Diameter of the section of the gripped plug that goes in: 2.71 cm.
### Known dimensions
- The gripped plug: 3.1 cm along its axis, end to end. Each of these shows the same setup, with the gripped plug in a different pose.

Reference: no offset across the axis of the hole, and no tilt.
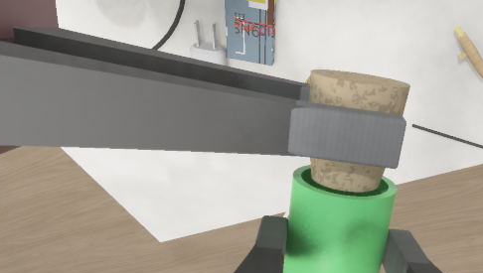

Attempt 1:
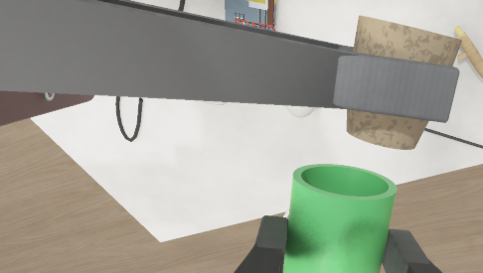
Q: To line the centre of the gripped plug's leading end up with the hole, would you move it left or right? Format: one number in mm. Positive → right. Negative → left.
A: -9
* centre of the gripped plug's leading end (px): [380, 138]
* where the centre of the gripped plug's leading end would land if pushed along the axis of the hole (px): [372, 184]

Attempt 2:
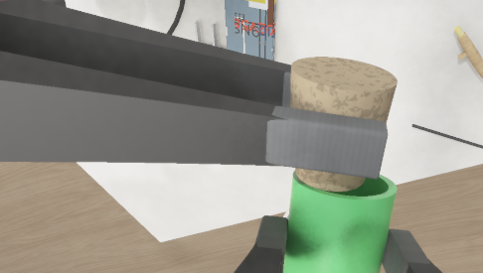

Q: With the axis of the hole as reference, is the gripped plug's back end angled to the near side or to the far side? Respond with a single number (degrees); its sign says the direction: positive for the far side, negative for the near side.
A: -11

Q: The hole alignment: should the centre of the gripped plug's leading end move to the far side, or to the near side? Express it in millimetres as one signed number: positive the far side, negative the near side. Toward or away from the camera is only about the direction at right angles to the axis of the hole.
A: 2

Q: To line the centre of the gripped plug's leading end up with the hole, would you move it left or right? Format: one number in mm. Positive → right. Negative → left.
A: 5
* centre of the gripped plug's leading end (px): [330, 173]
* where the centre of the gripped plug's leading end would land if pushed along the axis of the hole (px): [329, 179]

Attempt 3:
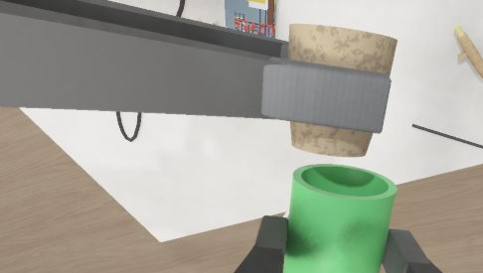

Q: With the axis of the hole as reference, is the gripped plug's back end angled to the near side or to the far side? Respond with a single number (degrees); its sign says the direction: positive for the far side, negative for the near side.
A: 5

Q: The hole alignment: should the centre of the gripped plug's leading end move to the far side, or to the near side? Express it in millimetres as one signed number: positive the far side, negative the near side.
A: 8

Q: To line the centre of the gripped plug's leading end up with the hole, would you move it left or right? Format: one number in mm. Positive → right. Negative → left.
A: 6
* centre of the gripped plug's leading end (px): [329, 149]
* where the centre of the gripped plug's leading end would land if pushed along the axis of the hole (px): [324, 185]

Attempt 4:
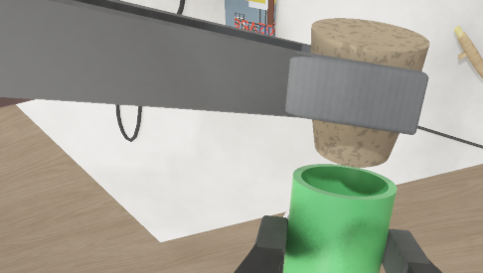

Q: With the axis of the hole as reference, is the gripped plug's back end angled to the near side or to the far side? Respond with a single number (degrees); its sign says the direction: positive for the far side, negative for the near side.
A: -12

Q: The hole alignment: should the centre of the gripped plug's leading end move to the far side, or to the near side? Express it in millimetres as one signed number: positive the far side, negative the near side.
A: 10

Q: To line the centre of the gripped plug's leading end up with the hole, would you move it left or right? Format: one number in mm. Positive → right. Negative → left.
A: -1
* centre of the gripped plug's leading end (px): [352, 148]
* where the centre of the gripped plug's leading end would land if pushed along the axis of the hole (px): [345, 190]

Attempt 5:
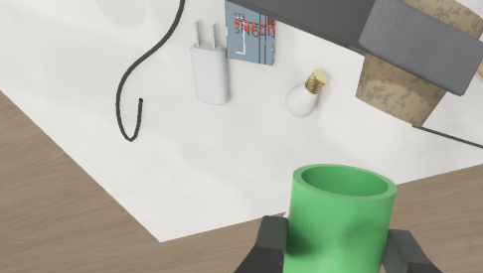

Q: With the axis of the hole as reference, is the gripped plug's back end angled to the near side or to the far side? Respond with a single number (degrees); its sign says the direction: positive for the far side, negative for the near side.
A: 5

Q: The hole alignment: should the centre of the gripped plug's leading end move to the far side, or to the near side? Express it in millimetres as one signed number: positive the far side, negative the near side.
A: -2

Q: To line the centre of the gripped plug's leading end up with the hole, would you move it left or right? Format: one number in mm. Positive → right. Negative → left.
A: -10
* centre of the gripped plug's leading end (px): [388, 111]
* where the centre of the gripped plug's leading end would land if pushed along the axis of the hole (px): [375, 183]

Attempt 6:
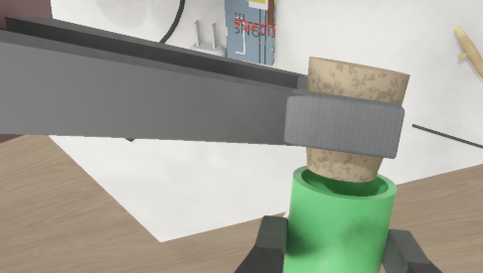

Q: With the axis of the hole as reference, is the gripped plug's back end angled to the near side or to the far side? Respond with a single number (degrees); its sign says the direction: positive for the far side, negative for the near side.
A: 2

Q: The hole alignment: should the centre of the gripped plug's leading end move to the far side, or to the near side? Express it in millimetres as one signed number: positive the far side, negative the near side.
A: 2

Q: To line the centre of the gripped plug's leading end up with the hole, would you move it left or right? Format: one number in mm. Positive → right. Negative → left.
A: 2
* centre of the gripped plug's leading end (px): [341, 170]
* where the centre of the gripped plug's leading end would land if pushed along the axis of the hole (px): [339, 181]

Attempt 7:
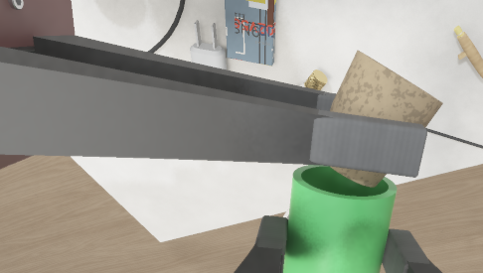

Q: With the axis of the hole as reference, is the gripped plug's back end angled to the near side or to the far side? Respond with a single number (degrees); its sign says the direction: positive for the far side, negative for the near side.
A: 2

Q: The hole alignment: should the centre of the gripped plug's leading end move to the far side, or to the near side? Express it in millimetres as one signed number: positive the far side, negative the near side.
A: 0

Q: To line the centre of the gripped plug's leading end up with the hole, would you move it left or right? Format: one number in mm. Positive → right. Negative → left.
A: 0
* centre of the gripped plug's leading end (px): [346, 167]
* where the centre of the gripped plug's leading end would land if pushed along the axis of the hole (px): [345, 180]
